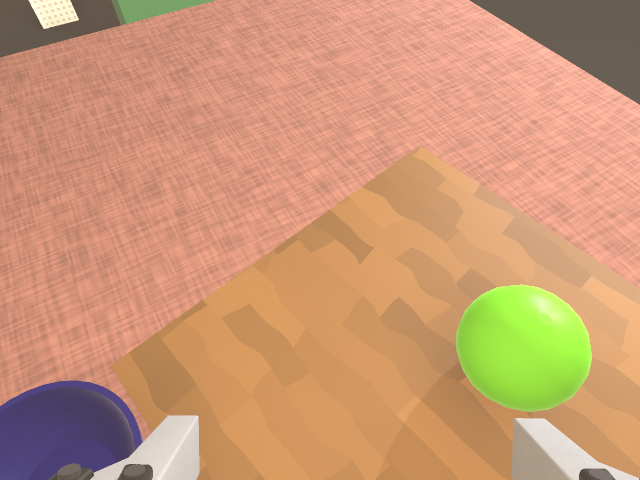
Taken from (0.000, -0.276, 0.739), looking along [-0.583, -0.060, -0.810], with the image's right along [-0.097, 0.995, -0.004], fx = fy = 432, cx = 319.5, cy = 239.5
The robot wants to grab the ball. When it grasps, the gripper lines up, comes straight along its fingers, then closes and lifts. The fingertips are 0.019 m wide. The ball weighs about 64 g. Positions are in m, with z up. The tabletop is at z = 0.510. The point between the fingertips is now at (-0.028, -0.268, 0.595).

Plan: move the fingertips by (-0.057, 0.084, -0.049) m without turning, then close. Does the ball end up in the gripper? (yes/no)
yes

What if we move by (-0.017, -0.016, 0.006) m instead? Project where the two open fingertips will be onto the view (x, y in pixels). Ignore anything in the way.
(159, 378) and (459, 381)

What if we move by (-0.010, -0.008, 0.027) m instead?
(157, 382) and (513, 385)

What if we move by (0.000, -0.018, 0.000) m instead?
(141, 439) and (451, 441)

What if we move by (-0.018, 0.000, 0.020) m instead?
(198, 365) and (527, 367)

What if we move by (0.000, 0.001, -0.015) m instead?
(211, 454) and (499, 457)

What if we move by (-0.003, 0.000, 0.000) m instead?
(201, 436) and (511, 438)
